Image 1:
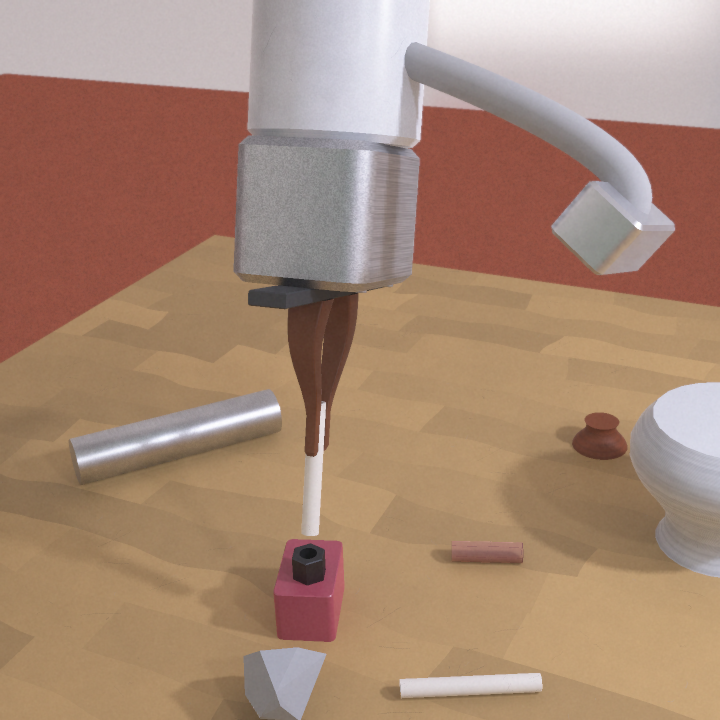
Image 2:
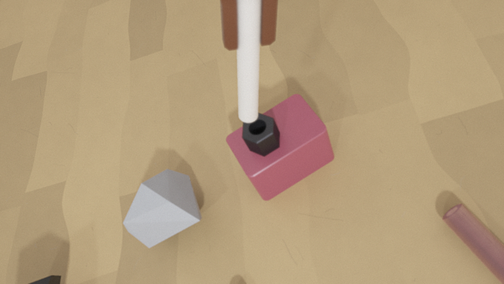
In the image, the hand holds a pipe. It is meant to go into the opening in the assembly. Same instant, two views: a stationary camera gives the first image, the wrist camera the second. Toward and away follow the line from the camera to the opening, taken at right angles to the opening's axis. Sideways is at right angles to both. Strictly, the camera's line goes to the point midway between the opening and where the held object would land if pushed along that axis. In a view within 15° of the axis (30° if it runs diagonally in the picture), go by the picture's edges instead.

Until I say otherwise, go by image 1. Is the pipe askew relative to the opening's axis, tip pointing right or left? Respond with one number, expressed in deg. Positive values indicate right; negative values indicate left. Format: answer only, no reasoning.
-6
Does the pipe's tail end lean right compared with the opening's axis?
Yes
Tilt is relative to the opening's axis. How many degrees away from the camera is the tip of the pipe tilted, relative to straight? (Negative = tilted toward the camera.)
-17°
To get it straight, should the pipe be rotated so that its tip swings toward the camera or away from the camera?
Away from the camera
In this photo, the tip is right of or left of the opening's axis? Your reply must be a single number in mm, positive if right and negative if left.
1.3
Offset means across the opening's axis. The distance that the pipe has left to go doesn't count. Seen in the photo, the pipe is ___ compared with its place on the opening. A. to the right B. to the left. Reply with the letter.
A
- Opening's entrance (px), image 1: (308, 553)
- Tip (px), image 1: (310, 533)
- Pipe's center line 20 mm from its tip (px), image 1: (312, 489)
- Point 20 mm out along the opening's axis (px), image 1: (305, 517)
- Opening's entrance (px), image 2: (257, 127)
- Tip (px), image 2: (248, 115)
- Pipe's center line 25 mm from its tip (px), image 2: (248, 69)
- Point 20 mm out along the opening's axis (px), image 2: (243, 99)
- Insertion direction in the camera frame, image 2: [0.30, 0.51, 0.80]
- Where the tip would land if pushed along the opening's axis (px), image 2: (256, 131)
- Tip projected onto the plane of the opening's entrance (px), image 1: (311, 555)
